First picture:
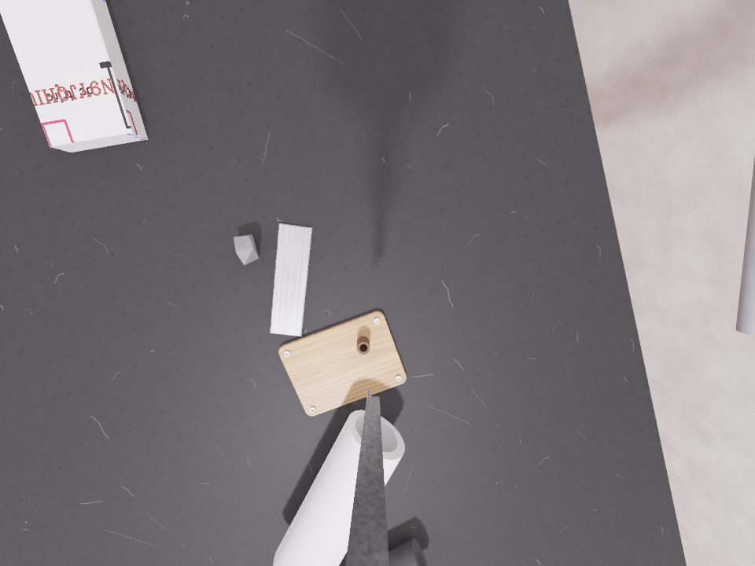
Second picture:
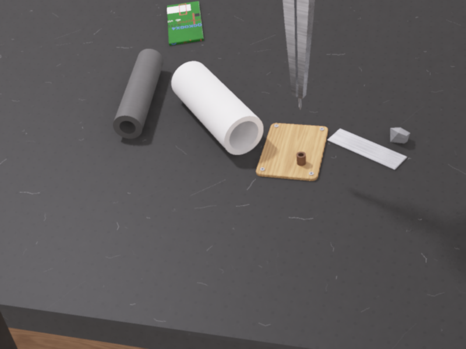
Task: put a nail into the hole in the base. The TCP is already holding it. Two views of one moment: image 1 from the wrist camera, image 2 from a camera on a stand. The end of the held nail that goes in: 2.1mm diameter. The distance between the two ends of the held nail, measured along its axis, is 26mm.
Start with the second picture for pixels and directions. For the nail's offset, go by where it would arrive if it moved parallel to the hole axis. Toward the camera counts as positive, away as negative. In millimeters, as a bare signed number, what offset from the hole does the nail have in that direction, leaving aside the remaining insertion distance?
2.2

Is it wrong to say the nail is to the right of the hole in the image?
No
